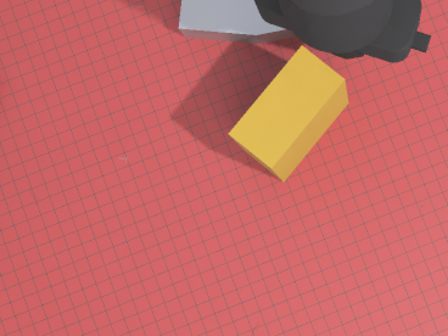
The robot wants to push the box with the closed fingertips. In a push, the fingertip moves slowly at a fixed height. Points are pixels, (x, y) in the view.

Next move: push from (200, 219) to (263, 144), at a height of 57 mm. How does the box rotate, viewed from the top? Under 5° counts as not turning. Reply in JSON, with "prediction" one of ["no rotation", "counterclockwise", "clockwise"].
{"prediction": "no rotation"}
